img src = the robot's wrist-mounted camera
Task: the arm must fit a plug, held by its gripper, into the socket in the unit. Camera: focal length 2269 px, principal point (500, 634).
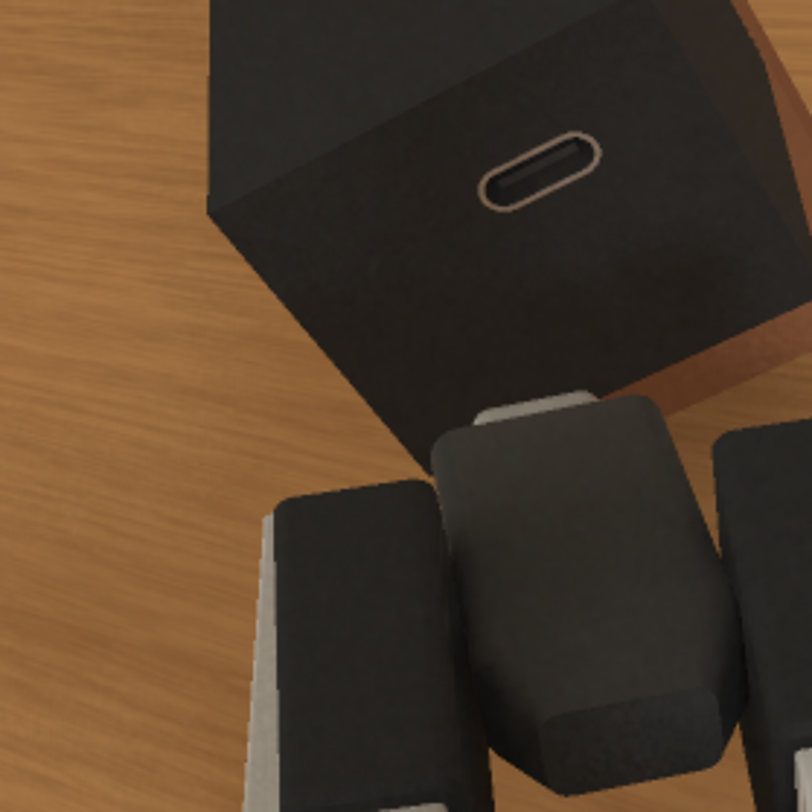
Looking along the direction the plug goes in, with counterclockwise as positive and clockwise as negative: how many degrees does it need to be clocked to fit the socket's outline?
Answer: 22°
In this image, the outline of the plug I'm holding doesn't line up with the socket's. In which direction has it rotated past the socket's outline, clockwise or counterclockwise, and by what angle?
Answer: Clockwise, 22°.
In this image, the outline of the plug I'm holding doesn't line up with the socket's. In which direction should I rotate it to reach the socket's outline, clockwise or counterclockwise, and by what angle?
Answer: Counterclockwise, 22°.
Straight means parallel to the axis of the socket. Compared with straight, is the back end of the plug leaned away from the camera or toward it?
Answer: Toward the camera
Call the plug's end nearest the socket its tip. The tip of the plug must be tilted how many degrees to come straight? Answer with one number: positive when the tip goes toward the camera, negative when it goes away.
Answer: +16°
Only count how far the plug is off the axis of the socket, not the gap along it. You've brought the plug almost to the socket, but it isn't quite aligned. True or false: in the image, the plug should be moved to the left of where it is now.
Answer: False
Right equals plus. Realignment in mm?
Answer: 3 mm
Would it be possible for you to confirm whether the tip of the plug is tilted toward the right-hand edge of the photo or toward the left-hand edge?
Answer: It is tilted toward the left-hand edge.
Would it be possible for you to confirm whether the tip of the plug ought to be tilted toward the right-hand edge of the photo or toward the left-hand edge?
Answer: It ought to be tilted toward the right-hand edge.
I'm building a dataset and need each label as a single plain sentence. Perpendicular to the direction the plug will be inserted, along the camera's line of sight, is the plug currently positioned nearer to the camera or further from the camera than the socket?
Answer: It is positioned nearer to the camera.
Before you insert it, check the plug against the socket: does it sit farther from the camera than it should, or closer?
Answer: Closer
